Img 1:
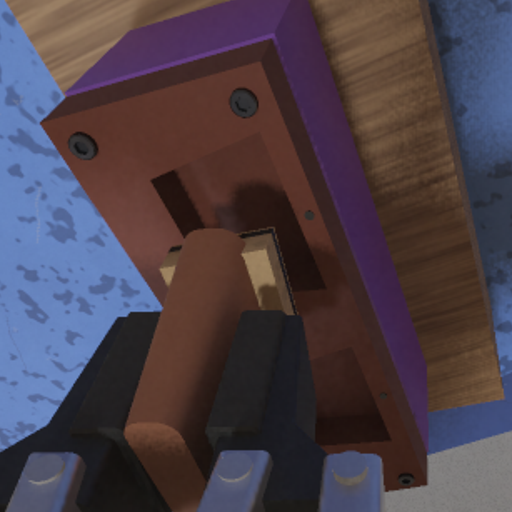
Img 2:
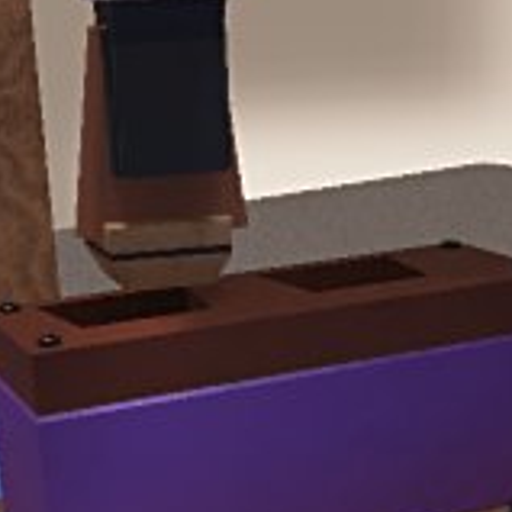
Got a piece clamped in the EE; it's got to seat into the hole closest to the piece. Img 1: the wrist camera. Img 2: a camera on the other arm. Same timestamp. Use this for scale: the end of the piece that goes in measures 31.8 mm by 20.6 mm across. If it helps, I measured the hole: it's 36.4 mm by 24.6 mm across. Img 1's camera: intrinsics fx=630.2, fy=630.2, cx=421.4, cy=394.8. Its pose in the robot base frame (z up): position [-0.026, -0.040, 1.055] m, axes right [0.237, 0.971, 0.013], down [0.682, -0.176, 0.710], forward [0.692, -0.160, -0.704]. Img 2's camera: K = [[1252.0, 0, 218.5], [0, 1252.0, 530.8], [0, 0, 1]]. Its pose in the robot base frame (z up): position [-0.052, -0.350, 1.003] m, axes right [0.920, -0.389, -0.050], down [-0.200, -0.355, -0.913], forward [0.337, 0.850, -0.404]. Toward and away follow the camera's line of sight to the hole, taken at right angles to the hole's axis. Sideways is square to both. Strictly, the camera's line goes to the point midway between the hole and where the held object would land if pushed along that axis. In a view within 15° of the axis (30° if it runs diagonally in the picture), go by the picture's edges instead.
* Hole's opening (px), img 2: [129, 306]

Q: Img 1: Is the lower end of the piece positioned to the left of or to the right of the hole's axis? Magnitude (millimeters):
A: Right, 5 mm

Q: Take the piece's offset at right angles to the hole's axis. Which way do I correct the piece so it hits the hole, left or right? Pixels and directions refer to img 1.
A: left

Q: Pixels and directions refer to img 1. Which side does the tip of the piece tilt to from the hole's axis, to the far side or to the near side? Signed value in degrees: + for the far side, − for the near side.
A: -1.9

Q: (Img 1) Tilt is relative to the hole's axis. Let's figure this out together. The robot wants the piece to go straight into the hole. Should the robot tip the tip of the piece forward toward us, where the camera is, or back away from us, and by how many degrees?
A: Back away from us, 1.9 degrees.
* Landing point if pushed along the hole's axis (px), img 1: [254, 264]
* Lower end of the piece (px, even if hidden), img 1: [250, 278]
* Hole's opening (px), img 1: [241, 231]
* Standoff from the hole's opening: 5 mm

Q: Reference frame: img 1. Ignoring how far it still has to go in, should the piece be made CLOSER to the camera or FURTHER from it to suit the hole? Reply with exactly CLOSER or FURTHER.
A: CLOSER

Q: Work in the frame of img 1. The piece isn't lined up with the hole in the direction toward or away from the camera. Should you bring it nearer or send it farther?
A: Nearer

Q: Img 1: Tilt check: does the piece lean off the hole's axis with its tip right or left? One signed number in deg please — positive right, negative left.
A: 1.6
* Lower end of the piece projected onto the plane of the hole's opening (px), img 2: [165, 302]

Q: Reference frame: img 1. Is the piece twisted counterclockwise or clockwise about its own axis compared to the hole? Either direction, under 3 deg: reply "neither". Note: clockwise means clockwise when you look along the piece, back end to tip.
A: Clockwise

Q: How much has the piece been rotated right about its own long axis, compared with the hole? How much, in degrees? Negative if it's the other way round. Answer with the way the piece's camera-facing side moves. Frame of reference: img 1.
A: 9.5
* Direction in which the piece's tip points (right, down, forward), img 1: [0.03, -0.72, 0.69]
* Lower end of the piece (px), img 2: [164, 278]
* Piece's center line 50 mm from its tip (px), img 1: [181, 468]
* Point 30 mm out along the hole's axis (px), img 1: [208, 321]
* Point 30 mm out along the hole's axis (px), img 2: [117, 165]
